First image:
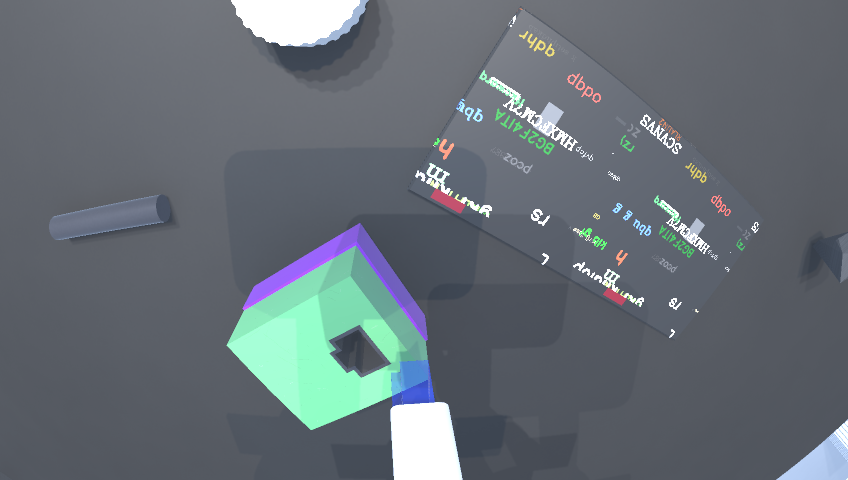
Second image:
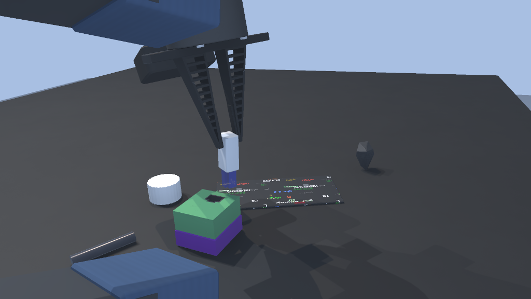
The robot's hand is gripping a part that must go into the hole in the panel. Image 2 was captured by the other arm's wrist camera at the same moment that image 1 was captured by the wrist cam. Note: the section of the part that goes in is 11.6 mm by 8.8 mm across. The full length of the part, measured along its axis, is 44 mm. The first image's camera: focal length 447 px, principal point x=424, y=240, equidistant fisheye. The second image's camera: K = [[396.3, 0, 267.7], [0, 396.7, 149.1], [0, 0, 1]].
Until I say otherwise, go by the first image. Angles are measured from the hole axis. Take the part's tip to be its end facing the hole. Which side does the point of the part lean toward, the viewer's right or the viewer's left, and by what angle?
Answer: The viewer's left, 2°

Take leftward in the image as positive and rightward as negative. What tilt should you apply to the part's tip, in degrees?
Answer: -2°

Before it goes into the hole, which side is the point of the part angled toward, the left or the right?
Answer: It's angled toward the left.

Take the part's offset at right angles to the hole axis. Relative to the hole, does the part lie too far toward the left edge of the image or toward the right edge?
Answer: It lies too far toward the right edge.

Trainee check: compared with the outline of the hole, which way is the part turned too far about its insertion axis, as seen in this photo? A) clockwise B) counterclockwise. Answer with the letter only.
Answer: A

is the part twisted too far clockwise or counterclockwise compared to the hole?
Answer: clockwise

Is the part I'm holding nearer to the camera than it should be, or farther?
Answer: It's farther than it should be.

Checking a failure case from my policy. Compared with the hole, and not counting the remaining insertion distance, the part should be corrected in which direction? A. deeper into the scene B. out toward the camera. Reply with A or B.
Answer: B

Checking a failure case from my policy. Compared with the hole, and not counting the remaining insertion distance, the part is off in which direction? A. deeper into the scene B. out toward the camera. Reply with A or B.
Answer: A
